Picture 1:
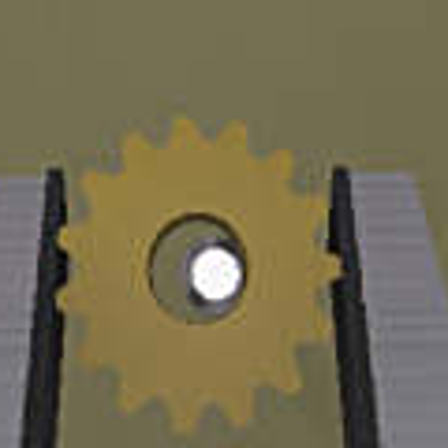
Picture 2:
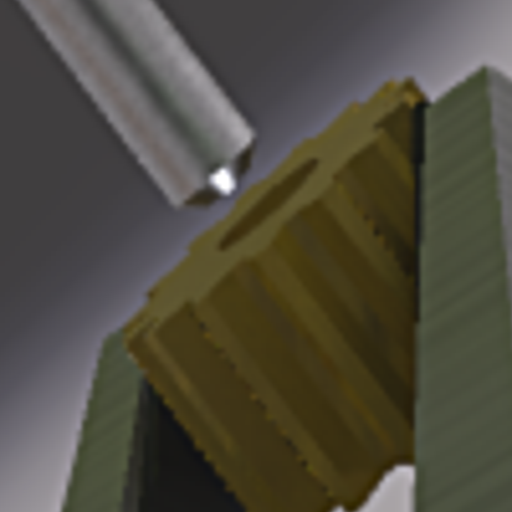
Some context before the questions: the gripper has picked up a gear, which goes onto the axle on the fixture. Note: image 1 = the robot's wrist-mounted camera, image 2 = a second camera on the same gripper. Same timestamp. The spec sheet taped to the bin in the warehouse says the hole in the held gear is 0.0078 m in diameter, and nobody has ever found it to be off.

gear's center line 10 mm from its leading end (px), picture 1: (197, 269)
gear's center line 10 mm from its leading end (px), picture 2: (376, 345)
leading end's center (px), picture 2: (268, 204)

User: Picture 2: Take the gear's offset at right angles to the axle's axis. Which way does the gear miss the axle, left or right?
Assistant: right

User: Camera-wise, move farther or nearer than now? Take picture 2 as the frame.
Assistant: Farther

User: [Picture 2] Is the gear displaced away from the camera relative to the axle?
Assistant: No
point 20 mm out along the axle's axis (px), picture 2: (443, 471)
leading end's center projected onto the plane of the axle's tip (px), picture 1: (197, 273)
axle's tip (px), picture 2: (227, 186)
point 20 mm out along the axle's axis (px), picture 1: (218, 268)

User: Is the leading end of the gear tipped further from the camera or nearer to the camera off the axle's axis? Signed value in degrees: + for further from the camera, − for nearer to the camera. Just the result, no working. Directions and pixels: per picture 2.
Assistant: 0
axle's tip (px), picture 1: (215, 274)
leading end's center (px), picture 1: (197, 273)
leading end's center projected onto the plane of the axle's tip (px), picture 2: (244, 173)
